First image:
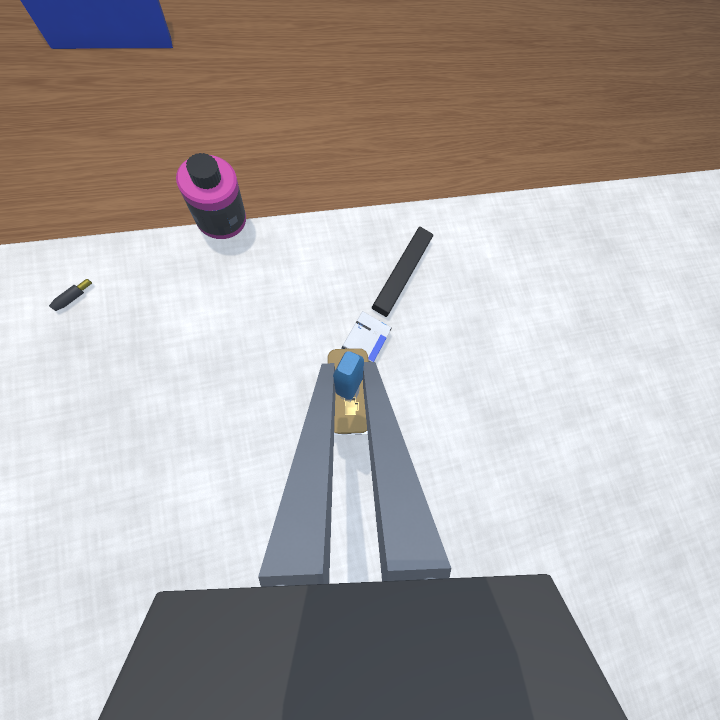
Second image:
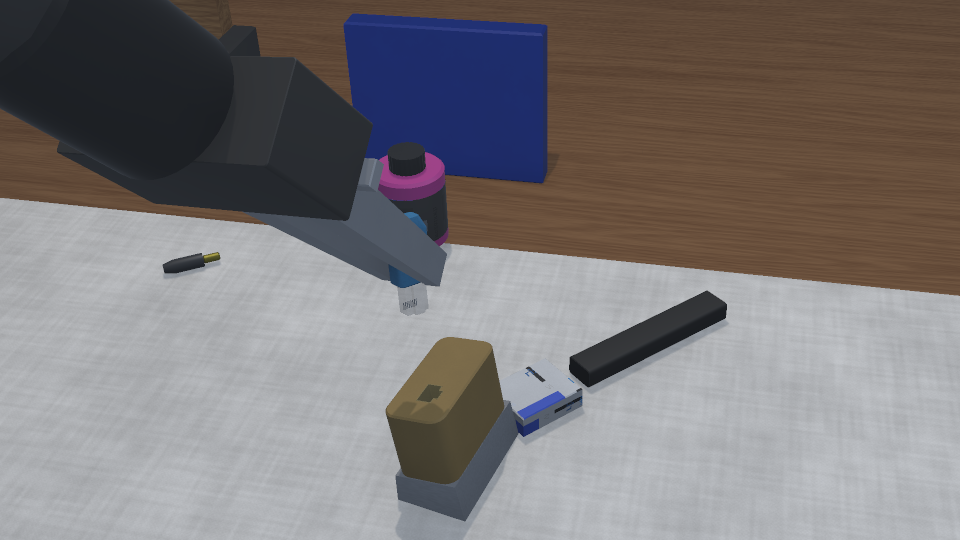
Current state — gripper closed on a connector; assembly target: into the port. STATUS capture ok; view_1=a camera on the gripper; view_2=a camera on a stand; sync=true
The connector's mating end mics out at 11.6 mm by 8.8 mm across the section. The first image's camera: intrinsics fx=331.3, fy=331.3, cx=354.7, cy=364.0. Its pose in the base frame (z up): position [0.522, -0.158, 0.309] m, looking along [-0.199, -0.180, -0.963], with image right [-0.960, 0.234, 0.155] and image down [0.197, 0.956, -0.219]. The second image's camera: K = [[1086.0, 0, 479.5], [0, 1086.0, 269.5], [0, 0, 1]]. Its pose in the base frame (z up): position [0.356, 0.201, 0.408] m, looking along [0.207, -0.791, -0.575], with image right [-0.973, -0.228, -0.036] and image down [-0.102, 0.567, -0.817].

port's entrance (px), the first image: (350, 406)
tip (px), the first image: (349, 392)
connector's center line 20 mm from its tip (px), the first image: (349, 381)
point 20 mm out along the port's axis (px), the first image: (350, 403)
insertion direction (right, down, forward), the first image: [-0.01, 0.22, 0.98]
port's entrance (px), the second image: (429, 393)
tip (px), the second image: (414, 310)
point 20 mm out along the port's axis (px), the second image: (421, 360)
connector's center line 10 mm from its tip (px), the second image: (412, 290)
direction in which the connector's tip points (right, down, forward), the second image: [0.08, 0.93, 0.37]
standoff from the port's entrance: 45.8 mm
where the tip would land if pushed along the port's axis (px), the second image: (433, 387)
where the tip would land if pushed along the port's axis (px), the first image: (350, 400)
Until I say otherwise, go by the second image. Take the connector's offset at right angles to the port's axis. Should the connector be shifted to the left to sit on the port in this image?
Yes
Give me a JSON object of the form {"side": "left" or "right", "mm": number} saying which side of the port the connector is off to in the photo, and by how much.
{"side": "right", "mm": 2.6}
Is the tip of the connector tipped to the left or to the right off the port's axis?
left
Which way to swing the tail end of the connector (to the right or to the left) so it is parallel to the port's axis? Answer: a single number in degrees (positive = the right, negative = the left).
-7
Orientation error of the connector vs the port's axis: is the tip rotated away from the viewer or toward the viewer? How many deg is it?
9° toward
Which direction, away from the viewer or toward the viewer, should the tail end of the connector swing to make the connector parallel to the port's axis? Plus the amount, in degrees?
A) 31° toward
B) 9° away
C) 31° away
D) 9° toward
D
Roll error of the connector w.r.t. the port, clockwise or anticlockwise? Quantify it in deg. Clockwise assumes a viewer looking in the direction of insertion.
27° clockwise
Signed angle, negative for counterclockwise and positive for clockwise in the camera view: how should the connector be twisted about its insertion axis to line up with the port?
-27°
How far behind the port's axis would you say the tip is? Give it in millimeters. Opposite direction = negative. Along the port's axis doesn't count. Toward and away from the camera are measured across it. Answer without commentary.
3.4
